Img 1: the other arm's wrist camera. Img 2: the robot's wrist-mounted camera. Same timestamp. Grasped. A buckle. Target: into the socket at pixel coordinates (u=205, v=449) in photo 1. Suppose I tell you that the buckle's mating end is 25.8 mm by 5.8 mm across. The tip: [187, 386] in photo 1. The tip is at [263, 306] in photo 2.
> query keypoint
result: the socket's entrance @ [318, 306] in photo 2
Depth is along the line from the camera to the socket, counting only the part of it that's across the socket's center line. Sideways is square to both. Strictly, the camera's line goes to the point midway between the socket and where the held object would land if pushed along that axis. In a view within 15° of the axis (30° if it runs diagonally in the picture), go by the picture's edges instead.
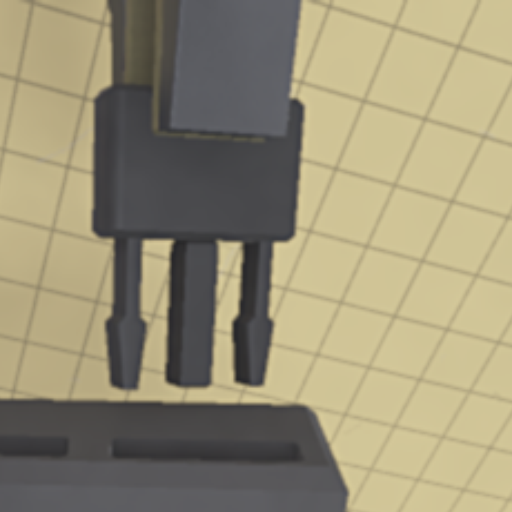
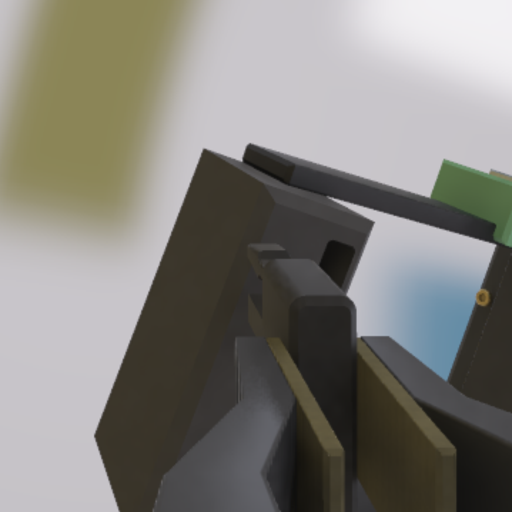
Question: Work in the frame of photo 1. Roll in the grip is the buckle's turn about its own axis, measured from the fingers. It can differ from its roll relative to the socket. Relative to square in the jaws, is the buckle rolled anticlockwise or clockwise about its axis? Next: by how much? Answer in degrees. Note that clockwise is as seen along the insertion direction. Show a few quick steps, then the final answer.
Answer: Across its tip, its midline runs from [115, 388] to [256, 384]
Square in the fingers, that would run from [115, 388] to [256, 384]
So it's rolled about 0°
Answer: 0°

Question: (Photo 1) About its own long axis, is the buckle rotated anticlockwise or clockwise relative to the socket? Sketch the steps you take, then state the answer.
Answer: Across its tip, its midline runs from [115, 388] to [256, 384]
Matched to the socket, that would run from [110, 384] to [265, 387]
So it's rolled about 21° anticlockwise
Answer: Anticlockwise

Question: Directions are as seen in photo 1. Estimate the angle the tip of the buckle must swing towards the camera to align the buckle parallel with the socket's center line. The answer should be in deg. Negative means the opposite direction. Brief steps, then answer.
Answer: If it were straight, the buckle would be seen about 68° from end-on
It's seen about 83° from end-on
Its back end leans 83 - 68 = 15° further from the camera, so its tip points nearer to the camera
Answer: -15

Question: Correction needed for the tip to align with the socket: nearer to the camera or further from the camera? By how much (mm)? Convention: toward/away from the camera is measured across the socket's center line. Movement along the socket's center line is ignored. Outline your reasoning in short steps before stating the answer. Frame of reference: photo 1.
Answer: Photo 1: tip at [187, 386], socket at [205, 449]
Photo 2: tip at [263, 306], socket at [318, 306]
Let g be the gap along the axis, d the offset away from photo 1's camera, and s the offset to the right in photo 1
s ≈ -3.2 mm
In photo 1 it looks 9.3 mm out along the axis: 0.9 g + 0.44 d + 0.01 s = 9.3
In photo 2 it looks -7.3 mm out along the axis: 0.61 g - 0.77 d - 0.2 s = -7.3
Solving: g = 3.8 mm, d = 13.4 mm
Answer: Nearer, 13.4 mm

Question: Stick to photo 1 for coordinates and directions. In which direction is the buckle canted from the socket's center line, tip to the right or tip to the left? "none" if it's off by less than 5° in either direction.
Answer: none
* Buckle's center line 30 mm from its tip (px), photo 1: [197, 172]
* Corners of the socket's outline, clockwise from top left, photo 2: [329, 238], [357, 247], [308, 373], [279, 365]
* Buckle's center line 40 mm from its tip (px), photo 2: [325, 413]
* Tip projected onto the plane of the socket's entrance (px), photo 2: [254, 298]
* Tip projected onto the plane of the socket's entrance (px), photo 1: [186, 409]
